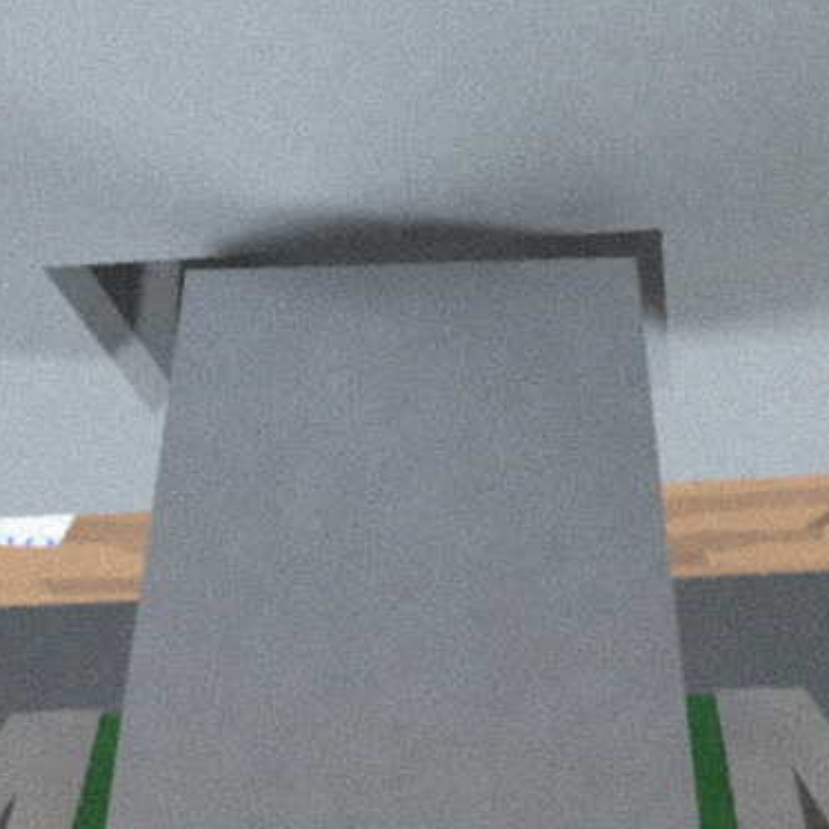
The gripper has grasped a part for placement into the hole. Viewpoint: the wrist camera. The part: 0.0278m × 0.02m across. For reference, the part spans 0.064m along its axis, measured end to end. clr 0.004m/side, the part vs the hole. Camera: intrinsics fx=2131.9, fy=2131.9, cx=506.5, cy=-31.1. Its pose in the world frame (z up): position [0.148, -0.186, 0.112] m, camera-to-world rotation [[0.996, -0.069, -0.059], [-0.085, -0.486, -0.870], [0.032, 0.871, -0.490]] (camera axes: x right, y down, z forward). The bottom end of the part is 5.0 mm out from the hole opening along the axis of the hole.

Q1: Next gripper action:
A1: Tilt the part's rear end 26° away from the camera, pivoting on its tip. Turn it 5° counterclockwise, as seen from its rear end. Move the part 7.0 mm away from the camera. Then push it straight in.

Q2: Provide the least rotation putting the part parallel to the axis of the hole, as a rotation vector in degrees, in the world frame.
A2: [26, -2, 0]

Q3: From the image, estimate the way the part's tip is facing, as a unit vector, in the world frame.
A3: [-0.03, -0.44, -0.90]

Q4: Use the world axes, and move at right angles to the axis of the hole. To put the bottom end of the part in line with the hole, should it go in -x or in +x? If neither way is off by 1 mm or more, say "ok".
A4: -x

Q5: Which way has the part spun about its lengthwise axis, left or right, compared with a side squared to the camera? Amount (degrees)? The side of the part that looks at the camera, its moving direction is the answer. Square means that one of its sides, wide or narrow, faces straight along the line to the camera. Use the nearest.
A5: Left, 3°

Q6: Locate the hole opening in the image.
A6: (383, 332)

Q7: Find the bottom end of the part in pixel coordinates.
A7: (418, 368)

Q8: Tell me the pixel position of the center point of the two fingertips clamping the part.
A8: (413, 800)

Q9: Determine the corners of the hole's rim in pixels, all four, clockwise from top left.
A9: (74, 275), (635, 240), (648, 382), (172, 409)

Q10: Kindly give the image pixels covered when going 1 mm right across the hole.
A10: 14.6

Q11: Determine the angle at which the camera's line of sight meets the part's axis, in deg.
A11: 45°

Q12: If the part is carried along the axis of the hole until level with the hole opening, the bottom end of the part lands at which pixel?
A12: (417, 295)

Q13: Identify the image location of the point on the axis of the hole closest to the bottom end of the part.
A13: (383, 403)
